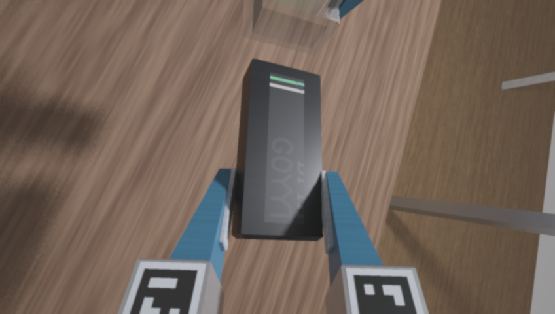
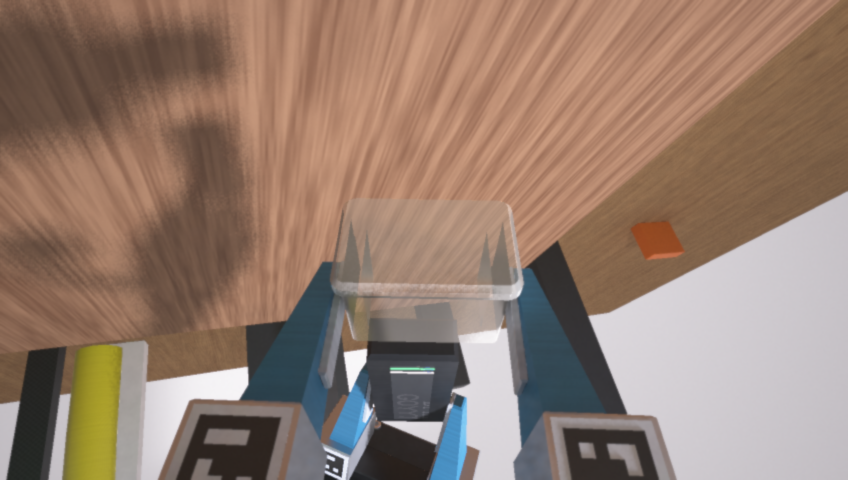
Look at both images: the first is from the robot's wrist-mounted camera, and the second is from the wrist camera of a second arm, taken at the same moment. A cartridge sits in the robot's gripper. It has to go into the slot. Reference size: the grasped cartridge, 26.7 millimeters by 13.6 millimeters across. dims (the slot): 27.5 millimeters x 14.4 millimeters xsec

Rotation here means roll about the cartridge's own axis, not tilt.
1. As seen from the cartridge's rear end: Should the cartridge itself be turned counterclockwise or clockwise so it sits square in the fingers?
Counterclockwise

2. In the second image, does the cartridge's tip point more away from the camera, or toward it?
Toward

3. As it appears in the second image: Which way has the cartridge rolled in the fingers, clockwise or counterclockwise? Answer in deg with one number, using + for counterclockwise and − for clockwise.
21

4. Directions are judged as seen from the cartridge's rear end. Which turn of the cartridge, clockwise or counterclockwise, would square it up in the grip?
Counterclockwise

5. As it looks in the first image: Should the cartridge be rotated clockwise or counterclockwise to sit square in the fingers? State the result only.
Counterclockwise
